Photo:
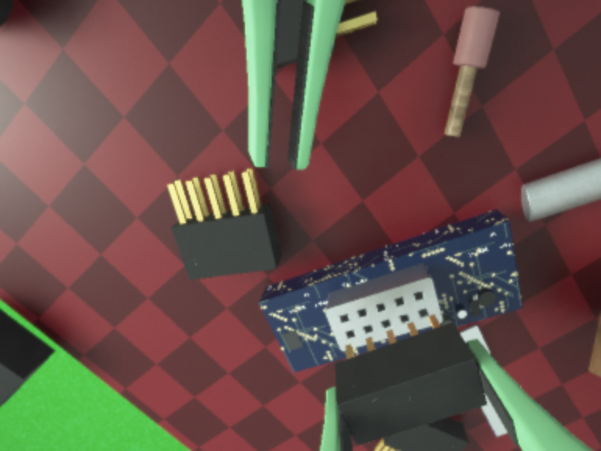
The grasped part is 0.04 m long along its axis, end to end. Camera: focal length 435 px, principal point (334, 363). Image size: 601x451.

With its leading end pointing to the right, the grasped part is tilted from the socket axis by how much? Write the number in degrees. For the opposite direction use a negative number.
-5
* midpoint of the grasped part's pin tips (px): (393, 341)
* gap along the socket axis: 22.6 mm
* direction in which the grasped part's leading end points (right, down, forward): [-0.02, -0.50, 0.86]
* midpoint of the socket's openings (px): (383, 316)
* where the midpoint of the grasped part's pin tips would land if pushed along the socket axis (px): (390, 314)

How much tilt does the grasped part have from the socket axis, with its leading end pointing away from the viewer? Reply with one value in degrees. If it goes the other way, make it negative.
2

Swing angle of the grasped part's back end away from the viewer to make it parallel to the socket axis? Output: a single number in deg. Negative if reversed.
2

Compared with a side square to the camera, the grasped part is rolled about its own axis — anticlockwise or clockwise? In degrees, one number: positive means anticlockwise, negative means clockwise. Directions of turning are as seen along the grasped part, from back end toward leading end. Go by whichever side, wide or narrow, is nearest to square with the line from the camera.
3
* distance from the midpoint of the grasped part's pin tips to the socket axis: 2.7 mm
